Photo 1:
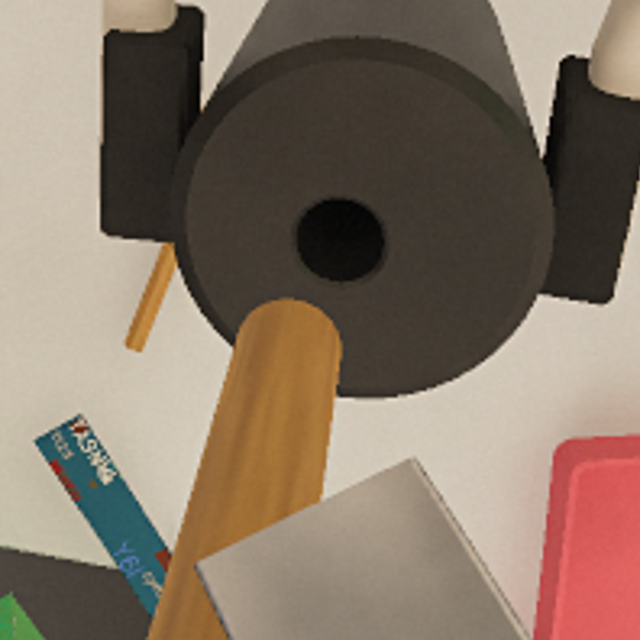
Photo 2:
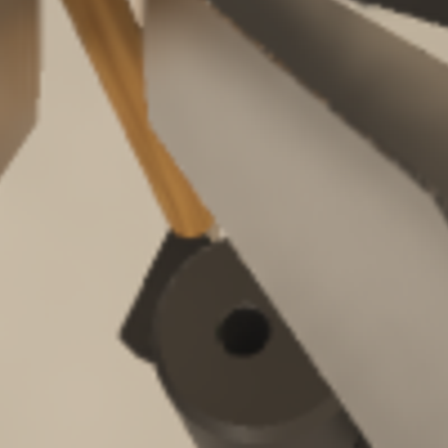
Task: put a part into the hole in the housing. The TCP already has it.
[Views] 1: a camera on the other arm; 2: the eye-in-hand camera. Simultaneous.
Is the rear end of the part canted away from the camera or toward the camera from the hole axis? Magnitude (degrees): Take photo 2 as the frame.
0 deg
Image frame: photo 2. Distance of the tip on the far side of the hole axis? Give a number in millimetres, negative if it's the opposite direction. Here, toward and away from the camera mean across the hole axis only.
2.2
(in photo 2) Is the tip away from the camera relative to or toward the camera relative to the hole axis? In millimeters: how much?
away, 2.2 mm
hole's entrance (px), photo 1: (339, 242)
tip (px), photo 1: (288, 347)
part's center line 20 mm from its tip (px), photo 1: (250, 525)
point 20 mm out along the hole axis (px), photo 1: (322, 349)
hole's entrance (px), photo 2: (243, 330)
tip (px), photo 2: (191, 213)
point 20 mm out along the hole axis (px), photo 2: (207, 248)
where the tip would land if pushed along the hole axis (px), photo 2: (236, 313)
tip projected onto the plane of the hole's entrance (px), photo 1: (316, 218)
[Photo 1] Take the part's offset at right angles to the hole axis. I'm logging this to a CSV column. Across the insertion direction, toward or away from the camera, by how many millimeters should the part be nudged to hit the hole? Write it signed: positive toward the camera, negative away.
-1.4
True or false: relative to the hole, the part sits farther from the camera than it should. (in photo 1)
False
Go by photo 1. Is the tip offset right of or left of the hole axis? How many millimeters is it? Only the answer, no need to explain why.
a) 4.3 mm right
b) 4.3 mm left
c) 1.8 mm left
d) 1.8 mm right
c
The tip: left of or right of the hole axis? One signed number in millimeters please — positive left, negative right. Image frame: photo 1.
1.8
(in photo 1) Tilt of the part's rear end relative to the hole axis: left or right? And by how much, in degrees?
0 deg
